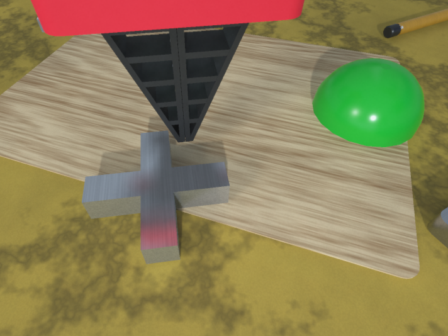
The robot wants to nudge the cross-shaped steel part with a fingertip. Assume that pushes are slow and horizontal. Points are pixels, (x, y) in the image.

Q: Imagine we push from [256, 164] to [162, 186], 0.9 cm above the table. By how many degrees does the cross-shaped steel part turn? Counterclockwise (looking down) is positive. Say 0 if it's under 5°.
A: 0
